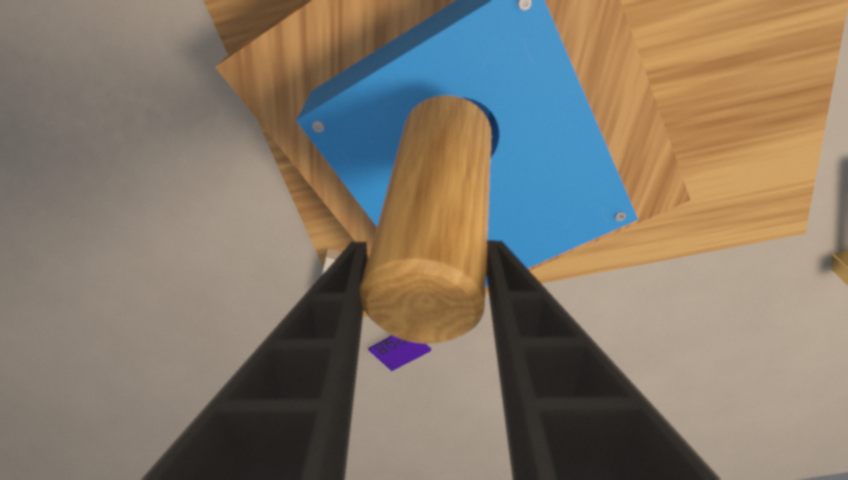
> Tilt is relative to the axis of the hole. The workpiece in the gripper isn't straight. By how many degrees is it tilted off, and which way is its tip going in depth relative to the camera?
7.4°, tip toward the camera
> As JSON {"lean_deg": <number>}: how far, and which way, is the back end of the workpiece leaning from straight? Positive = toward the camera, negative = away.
{"lean_deg": -7.4}
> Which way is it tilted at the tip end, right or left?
right
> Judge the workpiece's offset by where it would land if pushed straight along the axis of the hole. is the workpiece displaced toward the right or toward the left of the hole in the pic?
toward the left
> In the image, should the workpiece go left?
No
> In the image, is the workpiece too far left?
Yes
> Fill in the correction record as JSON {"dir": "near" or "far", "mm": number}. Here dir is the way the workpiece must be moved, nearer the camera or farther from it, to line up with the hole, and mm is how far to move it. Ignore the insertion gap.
{"dir": "far", "mm": 6.7}
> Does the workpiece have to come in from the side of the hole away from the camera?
No
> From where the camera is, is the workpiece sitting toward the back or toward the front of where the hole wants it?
front
